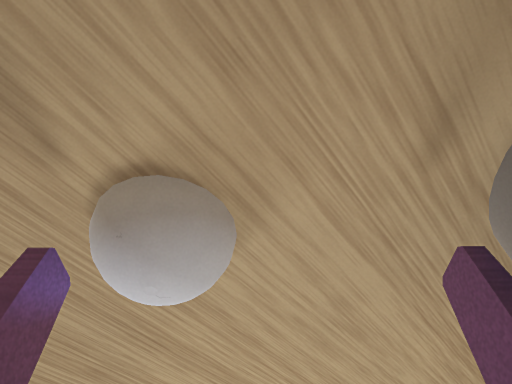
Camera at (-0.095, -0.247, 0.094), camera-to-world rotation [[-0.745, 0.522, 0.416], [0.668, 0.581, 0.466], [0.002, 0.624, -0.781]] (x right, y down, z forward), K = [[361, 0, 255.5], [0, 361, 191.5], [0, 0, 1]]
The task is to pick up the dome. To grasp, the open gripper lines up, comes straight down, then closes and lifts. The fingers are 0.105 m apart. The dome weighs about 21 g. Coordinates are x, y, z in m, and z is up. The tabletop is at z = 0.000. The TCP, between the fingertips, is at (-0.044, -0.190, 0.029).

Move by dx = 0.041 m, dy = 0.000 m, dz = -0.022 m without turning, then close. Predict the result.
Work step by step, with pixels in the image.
Open fingertips: (27, 266) and (314, 265)
Their height above the table: 0.007 m
Way in: clear.
The fingers overlap it by 0.018 m from their tips.
Width at the pads: 0.047 m
Once gripped, the pads press on it about 15° from head-on.
Weight: about 21 g
Center of mass: (160, 252), 0.010 m horizontally from the middle of where it's gripped
The pads can hold that.
Answer: It's held firmly, and lifts cleanly.
